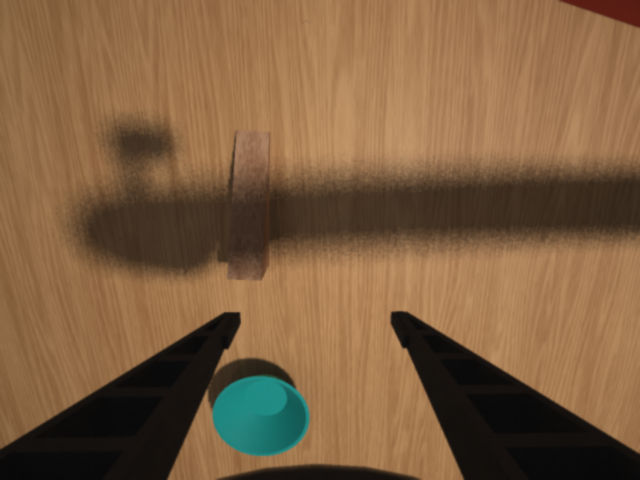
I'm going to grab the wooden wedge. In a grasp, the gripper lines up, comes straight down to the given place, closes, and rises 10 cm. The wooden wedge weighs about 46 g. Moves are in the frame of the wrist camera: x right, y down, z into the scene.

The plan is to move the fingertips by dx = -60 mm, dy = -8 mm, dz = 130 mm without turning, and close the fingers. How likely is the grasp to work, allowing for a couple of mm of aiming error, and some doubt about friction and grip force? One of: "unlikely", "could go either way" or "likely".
could go either way

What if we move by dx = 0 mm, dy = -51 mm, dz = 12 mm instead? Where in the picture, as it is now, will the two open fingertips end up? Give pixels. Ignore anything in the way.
[247, 209] and [384, 209]

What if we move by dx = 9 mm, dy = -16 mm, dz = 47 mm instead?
[276, 272] and [386, 272]
